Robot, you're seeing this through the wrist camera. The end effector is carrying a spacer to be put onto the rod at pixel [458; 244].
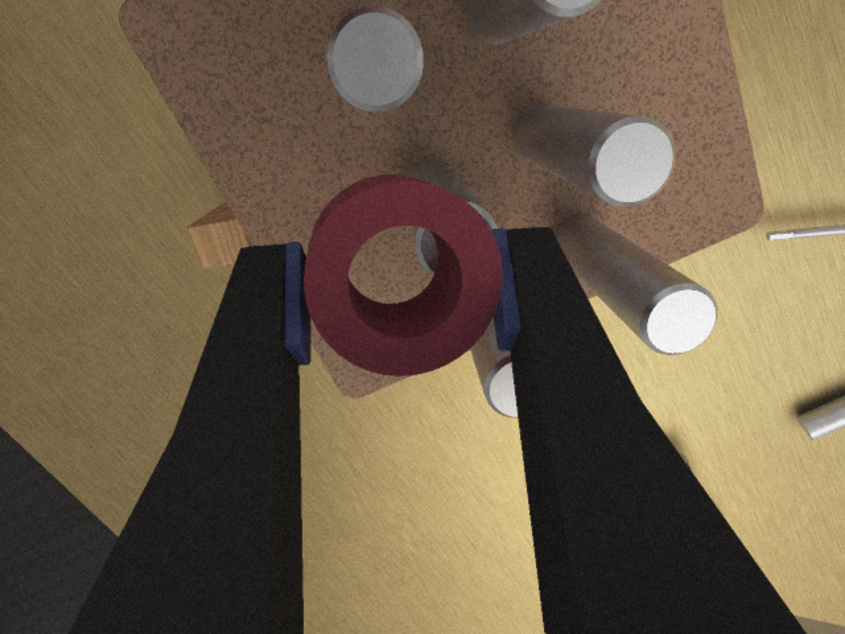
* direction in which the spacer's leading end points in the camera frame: [-0.15, -0.29, 0.95]
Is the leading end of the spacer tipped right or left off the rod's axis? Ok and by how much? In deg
left, 6.9 degrees
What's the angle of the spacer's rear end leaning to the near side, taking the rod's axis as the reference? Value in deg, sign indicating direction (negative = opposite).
4.0
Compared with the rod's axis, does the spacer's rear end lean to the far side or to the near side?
near side
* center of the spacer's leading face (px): (391, 258)
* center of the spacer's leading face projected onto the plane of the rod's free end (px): (391, 252)
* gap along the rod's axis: 3 mm
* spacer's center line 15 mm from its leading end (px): (404, 280)
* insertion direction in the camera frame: [-0.05, -0.38, 0.92]
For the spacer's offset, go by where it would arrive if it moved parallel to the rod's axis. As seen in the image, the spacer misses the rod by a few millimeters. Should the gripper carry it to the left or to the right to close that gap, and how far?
To the right, 11 mm
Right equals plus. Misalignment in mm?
-11 mm
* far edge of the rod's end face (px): (465, 278)
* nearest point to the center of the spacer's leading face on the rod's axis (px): (460, 250)
